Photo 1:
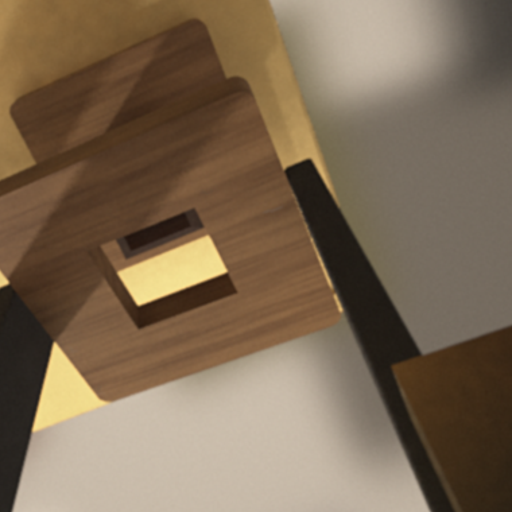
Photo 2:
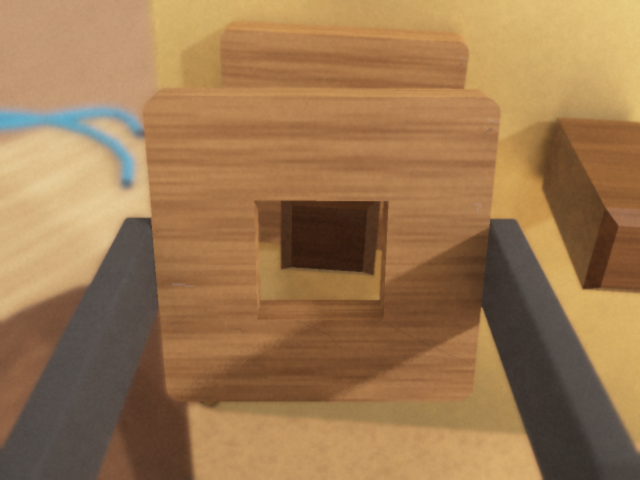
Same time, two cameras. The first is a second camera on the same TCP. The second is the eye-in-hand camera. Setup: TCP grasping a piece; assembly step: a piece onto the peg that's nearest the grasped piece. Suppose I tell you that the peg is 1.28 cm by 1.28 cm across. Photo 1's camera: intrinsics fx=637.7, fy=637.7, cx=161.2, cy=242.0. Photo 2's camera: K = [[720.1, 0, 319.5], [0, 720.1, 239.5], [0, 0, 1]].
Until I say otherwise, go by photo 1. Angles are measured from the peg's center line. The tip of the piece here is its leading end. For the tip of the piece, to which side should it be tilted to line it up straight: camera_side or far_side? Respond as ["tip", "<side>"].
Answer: ["tip", "far_side"]
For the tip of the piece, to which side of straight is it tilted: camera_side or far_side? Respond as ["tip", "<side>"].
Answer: ["tip", "camera_side"]
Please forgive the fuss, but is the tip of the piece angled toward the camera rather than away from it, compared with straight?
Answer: Yes
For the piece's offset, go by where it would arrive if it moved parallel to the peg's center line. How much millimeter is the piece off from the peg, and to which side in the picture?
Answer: 2 mm to the right
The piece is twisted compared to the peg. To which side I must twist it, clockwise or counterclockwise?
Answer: Clockwise
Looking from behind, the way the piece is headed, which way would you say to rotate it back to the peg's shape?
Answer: Clockwise.
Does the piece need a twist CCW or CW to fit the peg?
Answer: It needs a 2° twist CW.
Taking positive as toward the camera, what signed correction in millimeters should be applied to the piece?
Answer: +3 mm
